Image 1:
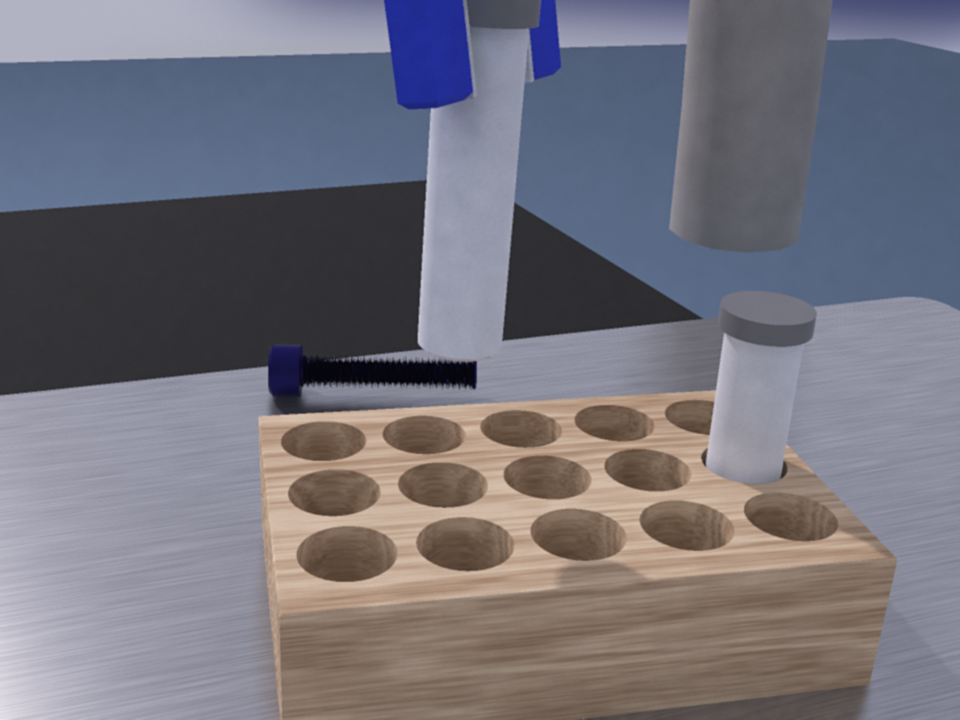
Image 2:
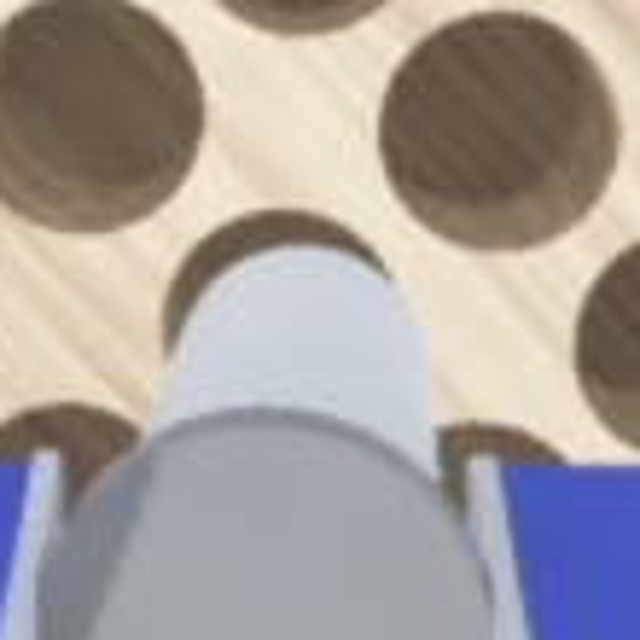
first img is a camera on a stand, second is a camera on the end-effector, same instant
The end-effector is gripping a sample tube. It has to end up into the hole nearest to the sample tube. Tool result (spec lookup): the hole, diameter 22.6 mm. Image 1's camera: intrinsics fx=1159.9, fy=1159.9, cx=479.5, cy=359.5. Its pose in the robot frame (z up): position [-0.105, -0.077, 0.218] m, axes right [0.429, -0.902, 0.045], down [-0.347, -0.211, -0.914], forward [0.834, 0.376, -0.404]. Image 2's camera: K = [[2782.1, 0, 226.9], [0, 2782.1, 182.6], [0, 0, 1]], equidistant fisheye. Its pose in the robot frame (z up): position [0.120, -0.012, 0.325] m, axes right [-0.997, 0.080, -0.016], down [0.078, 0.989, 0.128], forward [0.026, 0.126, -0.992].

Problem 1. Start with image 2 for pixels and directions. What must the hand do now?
Swing the sample tube's tail end 2° right, pivoting on its tip. Shift the sample tube 1 mm left and 4 mm down in the image. Then push it straight in.

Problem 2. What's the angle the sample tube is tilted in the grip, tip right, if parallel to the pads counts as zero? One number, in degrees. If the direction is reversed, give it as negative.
2
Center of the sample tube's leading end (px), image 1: (459, 346)
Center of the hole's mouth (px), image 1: (443, 484)
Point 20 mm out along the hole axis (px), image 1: (445, 412)
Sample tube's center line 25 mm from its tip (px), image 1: (466, 244)
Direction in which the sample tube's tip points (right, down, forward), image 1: [-0.07, 0.92, 0.38]
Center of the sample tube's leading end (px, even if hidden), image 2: (302, 368)
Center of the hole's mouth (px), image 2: (282, 328)
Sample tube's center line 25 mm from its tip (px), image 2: (293, 433)
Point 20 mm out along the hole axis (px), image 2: (283, 370)
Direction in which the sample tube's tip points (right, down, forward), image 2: [0.05, -0.12, 0.99]
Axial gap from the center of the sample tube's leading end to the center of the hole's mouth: 39 mm
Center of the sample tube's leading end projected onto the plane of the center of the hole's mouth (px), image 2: (297, 286)
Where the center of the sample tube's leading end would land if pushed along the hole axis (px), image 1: (453, 491)

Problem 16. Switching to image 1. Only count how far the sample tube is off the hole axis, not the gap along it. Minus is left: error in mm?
3 mm

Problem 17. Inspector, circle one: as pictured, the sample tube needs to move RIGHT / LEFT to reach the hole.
Left
